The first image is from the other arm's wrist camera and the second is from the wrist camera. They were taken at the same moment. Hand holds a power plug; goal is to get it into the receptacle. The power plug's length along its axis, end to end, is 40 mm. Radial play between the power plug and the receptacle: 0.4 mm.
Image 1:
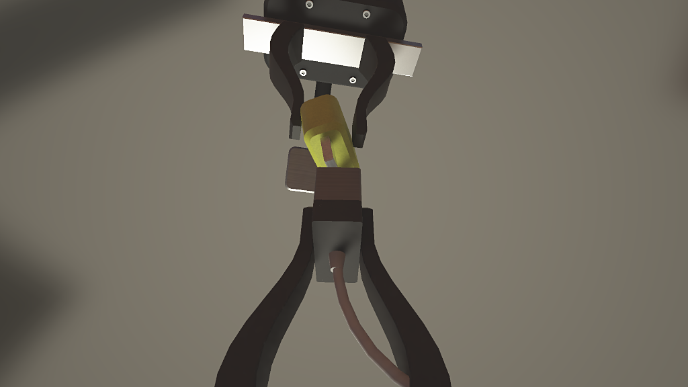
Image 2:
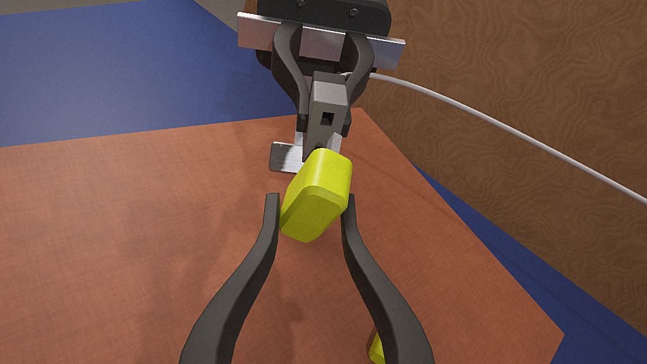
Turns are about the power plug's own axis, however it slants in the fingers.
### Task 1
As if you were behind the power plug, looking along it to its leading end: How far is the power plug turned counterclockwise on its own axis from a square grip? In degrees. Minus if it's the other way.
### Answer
-26
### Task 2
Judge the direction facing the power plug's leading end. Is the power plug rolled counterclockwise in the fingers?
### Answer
Yes
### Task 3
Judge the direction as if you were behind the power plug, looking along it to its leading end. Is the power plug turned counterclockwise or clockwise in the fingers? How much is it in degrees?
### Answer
26 deg clockwise
